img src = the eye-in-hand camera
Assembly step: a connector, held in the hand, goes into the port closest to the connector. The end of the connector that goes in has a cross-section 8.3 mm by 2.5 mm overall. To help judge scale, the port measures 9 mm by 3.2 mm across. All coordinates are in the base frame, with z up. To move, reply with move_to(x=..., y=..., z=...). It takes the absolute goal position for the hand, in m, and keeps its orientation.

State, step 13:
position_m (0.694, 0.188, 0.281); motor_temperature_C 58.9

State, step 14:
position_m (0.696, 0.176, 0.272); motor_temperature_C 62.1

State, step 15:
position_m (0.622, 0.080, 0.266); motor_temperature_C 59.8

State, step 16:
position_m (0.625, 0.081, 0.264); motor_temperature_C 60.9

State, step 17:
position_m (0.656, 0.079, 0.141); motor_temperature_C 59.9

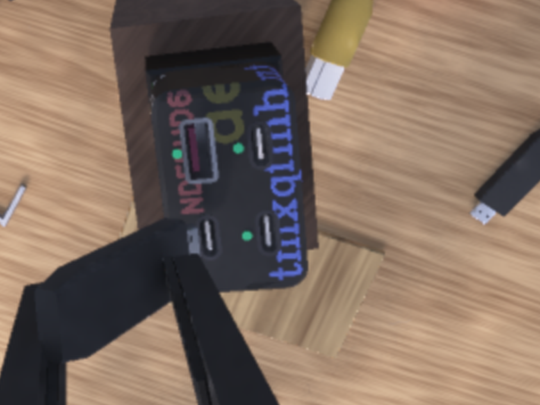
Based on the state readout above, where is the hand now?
(0.656, 0.079, 0.141)
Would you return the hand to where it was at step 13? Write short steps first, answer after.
Now at (0.656, 0.079, 0.141)
Move by (0.038, 0.109, 0.140)
x: 0.656 + 0.038 = 0.694
y: 0.079 + 0.109 = 0.188
z: 0.141 + 0.140 = 0.281
=> move_to(x=0.694, y=0.188, z=0.281)
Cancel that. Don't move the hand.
move_to(x=0.656, y=0.079, z=0.141)
